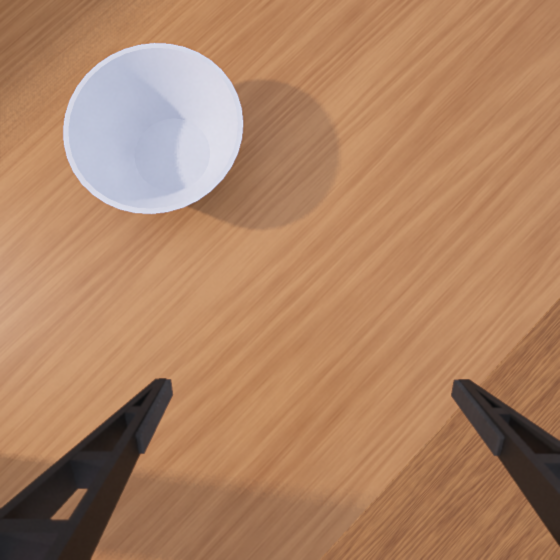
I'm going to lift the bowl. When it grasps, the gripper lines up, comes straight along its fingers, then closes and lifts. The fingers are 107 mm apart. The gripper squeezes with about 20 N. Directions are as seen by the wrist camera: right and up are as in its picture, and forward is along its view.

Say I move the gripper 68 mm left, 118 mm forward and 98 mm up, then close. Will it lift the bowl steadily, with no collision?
No
